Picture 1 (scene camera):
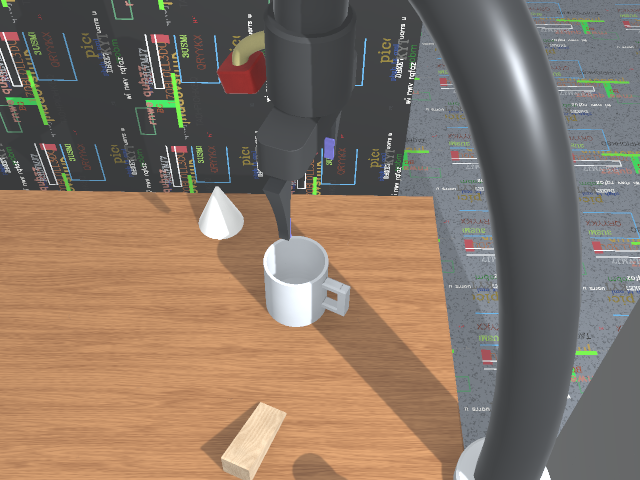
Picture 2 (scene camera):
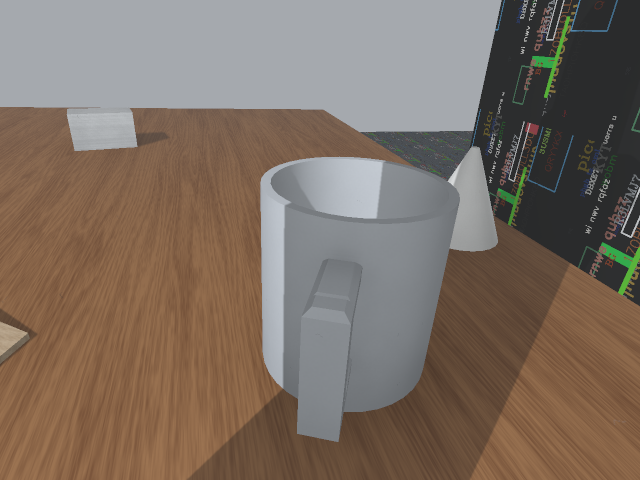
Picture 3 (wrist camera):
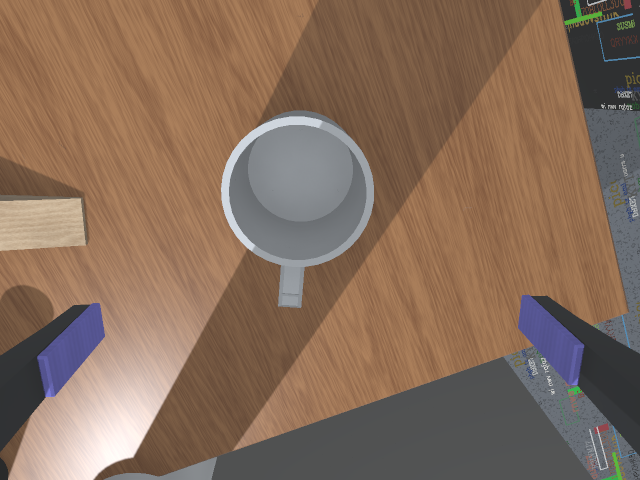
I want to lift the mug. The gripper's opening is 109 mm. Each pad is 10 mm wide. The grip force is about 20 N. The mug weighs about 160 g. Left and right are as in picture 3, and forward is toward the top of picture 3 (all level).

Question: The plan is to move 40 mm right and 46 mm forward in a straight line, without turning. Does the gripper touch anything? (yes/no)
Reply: no
